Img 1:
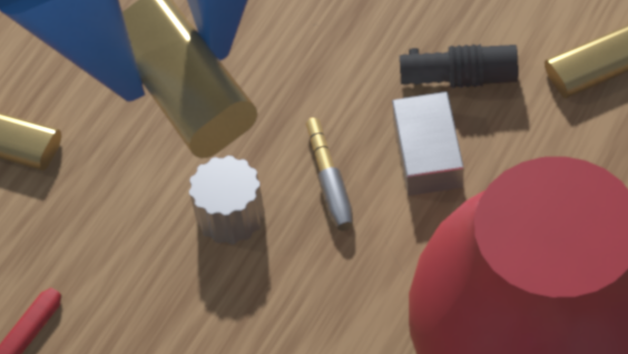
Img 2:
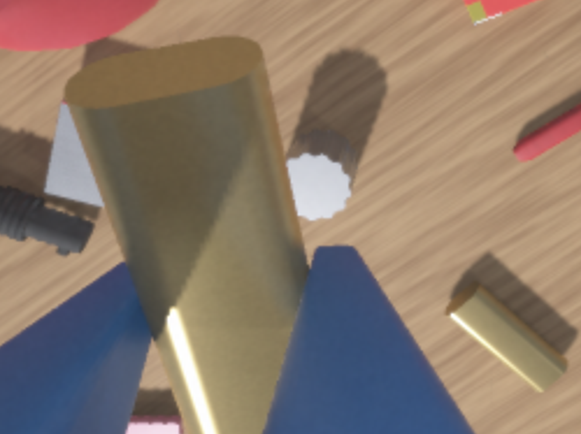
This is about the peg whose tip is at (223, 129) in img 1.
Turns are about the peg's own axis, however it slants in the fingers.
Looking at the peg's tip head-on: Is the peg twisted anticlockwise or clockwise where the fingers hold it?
Anticlockwise
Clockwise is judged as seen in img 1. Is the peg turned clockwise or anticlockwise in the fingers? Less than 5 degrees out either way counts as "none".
Anticlockwise
